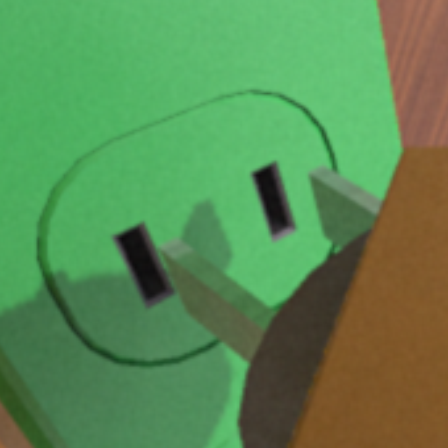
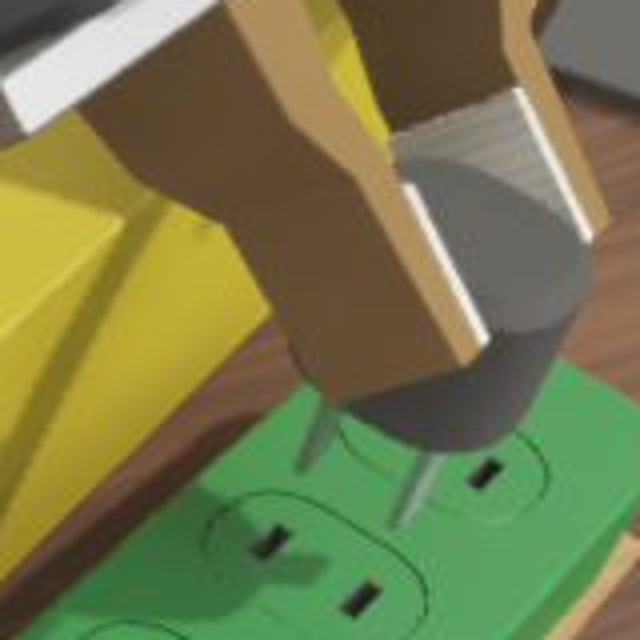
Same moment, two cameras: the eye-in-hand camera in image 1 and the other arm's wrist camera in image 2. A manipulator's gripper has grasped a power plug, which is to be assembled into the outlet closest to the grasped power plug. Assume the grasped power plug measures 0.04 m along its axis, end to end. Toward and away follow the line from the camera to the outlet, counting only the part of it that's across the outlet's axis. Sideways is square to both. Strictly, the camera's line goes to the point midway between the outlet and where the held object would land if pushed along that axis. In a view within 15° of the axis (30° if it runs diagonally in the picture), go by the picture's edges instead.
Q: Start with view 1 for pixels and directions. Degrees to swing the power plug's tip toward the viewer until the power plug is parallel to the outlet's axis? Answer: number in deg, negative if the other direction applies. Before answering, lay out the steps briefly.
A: If it were straight, the power plug would be seen about 39° from end-on
It's seen about 41° from end-on
Its back end leans 41 - 39 = 2° away from the viewer, so its tip points toward the viewer
Answer: -2

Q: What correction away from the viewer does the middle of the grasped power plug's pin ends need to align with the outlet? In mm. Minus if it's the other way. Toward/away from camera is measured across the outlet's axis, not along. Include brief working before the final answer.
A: View 1: tip at (253, 235), outlet at (213, 233)
View 2: tip at (355, 489), outlet at (315, 570)
Let g be the gap along the axis, d the offset away from view 1's camera, and s the offset downward in view 1
s ≈ -1.7 mm
In view 1 it looks 2.4 mm out along the axis: 0.61 g + 0.8 d + 0.01 s = 2.4
In view 2 it looks 10.5 mm out along the axis: 0.76 g - 0.62 d - 0.2 s = 10.5
Solving: g = 9.8 mm, d = -4.4 mm
Answer: 4.4

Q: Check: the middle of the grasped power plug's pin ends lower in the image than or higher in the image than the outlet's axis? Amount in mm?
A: higher, 1.7 mm

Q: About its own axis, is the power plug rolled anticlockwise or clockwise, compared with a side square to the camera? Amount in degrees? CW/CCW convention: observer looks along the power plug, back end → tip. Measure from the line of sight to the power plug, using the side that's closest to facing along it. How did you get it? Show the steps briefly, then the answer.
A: Across its tip, its midline runs from (169, 279) to (328, 196)
Square to the camera, that would run from (197, 308) to (308, 163)
So it's rolled about 30° clockwise
Answer: clockwise, 30°
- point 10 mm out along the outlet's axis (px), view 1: (280, 278)
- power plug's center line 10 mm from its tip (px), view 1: (334, 291)
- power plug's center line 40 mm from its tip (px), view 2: (471, 230)
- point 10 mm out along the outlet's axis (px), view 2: (342, 510)
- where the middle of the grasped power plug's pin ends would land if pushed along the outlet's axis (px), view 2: (328, 547)
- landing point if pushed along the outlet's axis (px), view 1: (186, 191)
